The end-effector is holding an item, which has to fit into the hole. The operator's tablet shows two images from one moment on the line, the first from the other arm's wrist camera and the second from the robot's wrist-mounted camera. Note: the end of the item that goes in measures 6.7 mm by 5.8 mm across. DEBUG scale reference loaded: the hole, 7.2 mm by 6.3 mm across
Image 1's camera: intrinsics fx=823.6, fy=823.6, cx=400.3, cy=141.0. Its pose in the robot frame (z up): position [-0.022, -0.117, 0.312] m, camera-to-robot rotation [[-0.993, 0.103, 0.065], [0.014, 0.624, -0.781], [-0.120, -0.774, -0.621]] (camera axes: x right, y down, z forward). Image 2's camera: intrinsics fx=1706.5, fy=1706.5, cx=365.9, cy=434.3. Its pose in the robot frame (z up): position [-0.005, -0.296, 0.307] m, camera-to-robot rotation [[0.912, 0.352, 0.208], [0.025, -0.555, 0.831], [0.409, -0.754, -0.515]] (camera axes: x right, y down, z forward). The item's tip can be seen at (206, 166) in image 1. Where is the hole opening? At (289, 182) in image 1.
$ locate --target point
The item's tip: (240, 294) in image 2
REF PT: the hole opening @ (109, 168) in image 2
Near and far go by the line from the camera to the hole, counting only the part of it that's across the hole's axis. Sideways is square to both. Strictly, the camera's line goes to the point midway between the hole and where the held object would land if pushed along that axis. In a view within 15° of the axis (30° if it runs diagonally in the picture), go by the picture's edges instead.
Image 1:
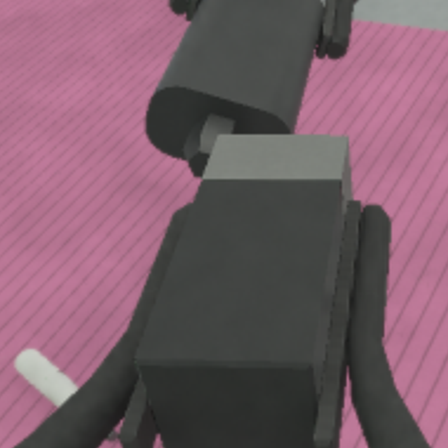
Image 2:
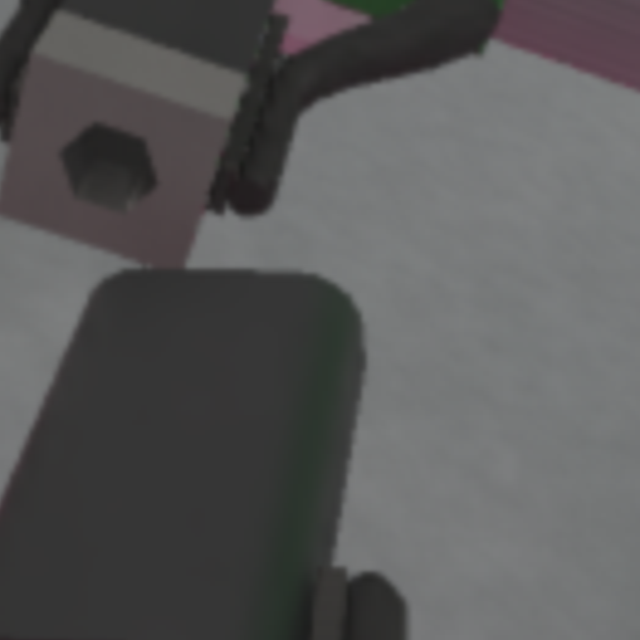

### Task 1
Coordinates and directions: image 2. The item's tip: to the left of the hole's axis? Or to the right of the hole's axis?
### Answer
right
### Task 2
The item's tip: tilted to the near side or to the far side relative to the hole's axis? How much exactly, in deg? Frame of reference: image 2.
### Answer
0°
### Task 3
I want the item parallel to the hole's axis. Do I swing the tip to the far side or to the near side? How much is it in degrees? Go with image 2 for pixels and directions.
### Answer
0°
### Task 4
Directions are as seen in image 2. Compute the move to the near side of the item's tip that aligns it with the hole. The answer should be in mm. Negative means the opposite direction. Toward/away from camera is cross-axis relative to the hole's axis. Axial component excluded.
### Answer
2
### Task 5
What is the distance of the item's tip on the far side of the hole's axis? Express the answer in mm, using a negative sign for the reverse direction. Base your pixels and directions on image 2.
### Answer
2
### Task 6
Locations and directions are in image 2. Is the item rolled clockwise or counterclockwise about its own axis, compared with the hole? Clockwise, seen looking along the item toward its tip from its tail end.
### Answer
counterclockwise
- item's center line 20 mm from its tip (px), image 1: (239, 79)
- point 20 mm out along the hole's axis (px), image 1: (312, 86)
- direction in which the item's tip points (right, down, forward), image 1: [-0.04, 0.59, -0.81]
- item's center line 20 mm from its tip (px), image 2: (189, 464)
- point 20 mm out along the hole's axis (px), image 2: (38, 315)
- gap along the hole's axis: 6 mm
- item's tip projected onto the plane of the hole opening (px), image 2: (252, 251)
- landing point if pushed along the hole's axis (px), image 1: (194, 199)
